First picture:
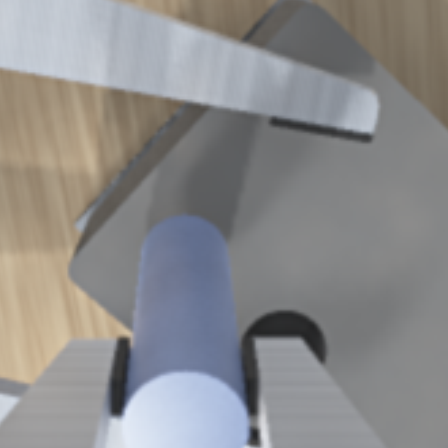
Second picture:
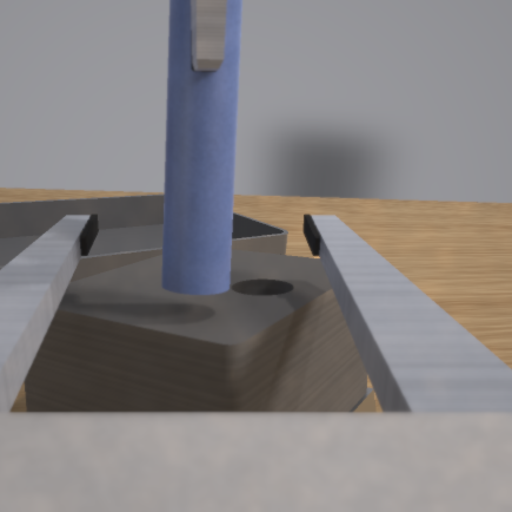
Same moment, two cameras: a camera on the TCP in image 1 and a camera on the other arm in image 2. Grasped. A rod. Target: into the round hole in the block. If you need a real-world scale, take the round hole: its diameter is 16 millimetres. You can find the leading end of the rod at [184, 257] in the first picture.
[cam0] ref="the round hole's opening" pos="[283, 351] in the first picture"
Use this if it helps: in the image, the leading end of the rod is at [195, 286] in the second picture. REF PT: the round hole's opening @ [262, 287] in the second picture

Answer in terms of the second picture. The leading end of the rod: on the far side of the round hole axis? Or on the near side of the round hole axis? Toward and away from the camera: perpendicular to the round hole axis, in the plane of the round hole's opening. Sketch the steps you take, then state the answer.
The second picture: tip at [195, 286], round hole at [262, 287]
The first picture: tip at [184, 257], round hole at [283, 351]
Let g be the gap along the axis, d the offset away from the second picture's camera, and s the offset to the right in the second picture
s ≈ -15.8 mm
In the second picture it looks 0.2 mm out along the axis: 0.97 g + 0.26 d + 0.01 s = 0.2
In the first picture it looks -13.0 mm across the axis (right is positive): 0.92 d - 0.4 s = -13.0
Solving: g = 6.0 mm, d = -21.0 mm
Answer: near side
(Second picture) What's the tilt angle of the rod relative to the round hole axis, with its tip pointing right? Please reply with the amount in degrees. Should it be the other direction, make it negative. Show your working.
Tip at [195, 286]
30 mm back along its center line: [200, 148]
If it were straight, that would be at [191, 148]
The difference has a component of 8.9 px right
At about 4.69 px/mm, that's 8.9 / 4.69 = 1.9 mm
Its tail end leans asin(1.9 / 30) = 4° that way, so its tip points left
Answer: -4
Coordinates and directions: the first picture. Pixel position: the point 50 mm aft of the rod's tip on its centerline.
[185, 372]
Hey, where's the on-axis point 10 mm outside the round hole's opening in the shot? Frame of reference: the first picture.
[287, 370]
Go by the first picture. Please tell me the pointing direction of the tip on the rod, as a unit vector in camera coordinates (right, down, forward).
[-0.01, -0.39, 0.92]
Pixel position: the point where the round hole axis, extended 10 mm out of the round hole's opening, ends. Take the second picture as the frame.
[262, 248]
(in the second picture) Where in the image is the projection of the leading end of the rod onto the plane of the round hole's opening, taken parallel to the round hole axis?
[196, 313]
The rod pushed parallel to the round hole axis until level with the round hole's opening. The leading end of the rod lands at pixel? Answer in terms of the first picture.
[185, 248]
